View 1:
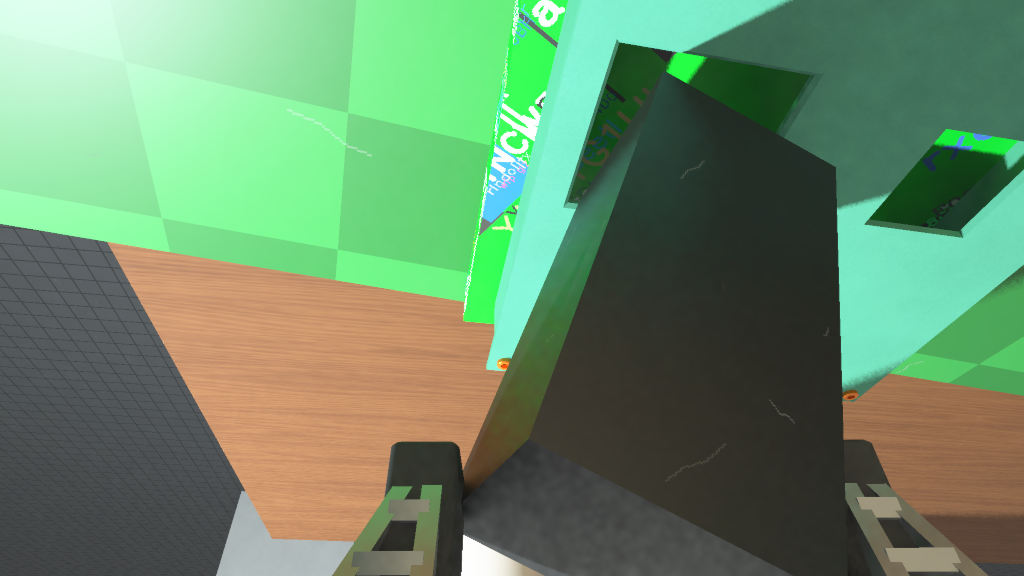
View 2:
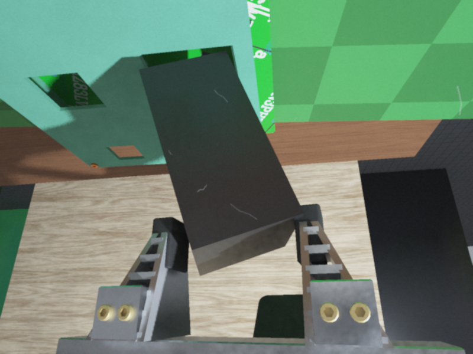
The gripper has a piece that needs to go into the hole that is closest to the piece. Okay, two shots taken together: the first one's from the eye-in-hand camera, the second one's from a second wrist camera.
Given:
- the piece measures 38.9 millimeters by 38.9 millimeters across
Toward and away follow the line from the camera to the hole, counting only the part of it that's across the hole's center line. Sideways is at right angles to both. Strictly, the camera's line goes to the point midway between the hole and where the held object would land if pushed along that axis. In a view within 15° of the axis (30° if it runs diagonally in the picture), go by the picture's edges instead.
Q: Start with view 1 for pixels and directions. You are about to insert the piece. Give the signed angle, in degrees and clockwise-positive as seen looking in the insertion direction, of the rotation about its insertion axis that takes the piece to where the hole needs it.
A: -10.5°
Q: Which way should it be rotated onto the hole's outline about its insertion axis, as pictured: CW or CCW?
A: CCW
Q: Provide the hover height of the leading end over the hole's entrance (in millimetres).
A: 8
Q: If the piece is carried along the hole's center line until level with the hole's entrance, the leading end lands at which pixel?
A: (685, 162)
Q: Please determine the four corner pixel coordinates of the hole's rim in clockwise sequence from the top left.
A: (620, 44), (816, 78), (725, 225), (567, 205)
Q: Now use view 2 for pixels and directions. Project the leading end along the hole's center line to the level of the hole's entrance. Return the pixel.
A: (188, 77)
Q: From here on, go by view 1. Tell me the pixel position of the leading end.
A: (693, 186)
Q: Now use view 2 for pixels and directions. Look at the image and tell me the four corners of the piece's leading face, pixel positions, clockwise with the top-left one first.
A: (138, 69), (225, 50), (225, 108), (155, 125)
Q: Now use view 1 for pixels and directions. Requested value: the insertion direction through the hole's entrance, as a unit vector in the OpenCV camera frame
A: [-0.01, -0.76, 0.65]
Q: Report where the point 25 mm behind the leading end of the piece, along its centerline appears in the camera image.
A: (675, 262)
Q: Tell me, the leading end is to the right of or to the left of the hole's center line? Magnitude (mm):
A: 0 mm
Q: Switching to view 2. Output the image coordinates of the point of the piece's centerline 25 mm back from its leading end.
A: (202, 130)
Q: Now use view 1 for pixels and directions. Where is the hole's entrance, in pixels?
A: (680, 147)
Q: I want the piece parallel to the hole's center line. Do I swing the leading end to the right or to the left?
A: Left
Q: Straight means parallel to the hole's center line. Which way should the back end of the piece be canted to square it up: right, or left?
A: It should be canted right.
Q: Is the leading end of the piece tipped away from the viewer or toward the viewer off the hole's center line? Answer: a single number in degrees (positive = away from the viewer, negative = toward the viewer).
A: +10.3
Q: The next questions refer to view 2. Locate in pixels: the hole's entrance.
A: (196, 81)
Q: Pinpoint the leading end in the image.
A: (187, 91)
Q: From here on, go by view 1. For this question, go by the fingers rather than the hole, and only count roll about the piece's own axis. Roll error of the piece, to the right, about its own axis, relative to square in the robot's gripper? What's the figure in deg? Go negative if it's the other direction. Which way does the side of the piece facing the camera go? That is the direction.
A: +20.3
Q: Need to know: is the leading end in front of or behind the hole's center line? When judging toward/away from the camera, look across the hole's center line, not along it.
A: Behind
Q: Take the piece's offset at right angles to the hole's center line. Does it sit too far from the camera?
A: Yes.
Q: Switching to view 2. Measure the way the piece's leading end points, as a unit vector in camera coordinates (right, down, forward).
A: [-0.33, -0.83, 0.44]
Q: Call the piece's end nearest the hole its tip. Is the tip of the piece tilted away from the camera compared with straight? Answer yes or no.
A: yes
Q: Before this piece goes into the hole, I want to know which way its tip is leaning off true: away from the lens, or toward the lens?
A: Away from the lens
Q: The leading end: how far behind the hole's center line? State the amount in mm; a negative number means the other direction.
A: -3
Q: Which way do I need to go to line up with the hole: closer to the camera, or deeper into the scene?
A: Deeper into the scene.
